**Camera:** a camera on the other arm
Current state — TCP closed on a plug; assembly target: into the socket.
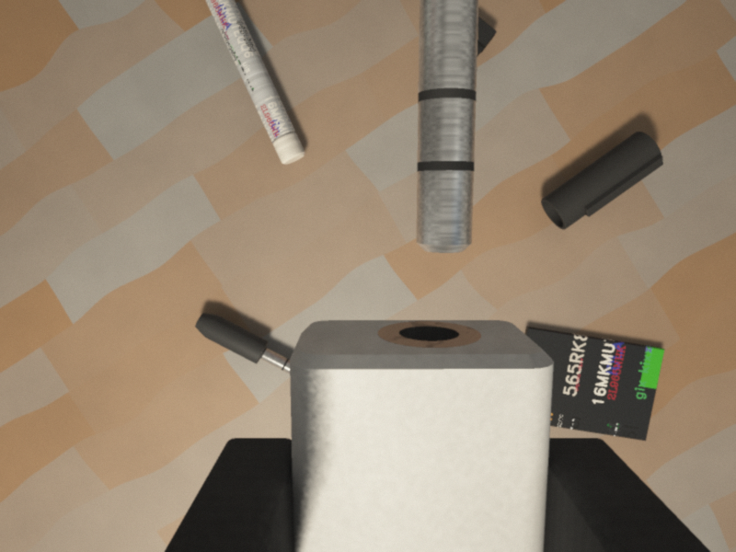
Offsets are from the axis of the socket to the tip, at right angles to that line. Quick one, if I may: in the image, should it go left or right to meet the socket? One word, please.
left
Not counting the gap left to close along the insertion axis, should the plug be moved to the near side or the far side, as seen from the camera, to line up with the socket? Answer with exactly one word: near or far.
near
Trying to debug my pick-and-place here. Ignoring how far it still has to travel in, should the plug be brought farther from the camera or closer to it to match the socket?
Closer
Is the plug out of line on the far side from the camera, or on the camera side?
On the far side from the camera, 2.4 mm.
